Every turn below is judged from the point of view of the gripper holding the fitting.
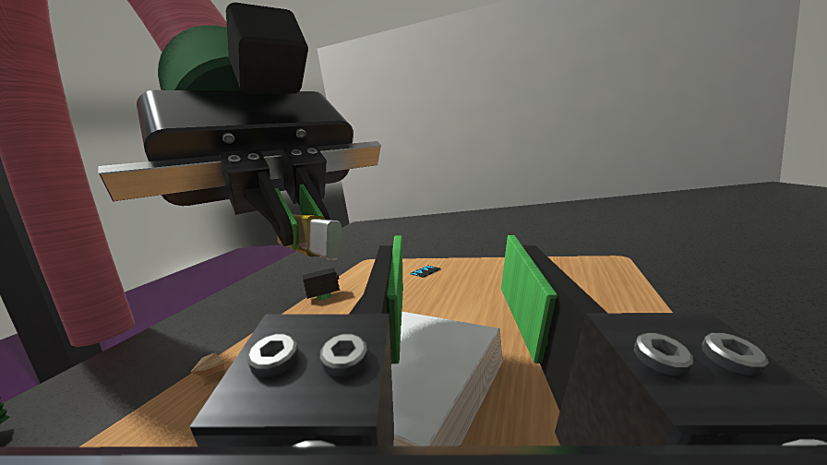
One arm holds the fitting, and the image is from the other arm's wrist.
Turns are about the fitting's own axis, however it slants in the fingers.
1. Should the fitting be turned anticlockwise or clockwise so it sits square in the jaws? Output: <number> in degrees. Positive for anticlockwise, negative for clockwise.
-14
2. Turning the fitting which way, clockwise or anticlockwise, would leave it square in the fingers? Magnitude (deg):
clockwise, 14°
